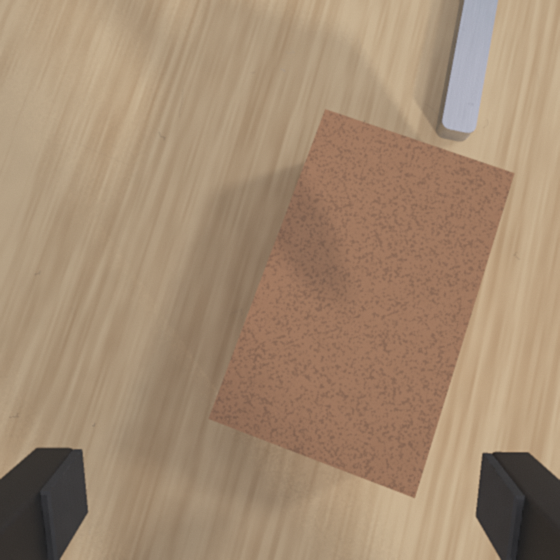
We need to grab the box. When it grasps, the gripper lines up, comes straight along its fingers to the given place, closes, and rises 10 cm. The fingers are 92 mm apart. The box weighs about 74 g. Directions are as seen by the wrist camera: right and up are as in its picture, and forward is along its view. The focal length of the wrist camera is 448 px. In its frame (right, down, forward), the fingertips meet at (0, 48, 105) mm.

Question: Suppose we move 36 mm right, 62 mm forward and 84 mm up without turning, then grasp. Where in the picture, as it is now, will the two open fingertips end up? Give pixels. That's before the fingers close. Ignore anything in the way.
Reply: (253, 182) and (501, 183)

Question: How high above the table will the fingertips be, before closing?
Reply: 23 mm

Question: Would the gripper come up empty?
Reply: No.

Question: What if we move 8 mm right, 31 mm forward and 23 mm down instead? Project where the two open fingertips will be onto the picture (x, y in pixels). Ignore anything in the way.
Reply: (155, 509) and (458, 512)

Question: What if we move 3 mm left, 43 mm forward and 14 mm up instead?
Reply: (135, 379) and (412, 381)

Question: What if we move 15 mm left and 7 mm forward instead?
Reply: (37, 467) and (405, 470)
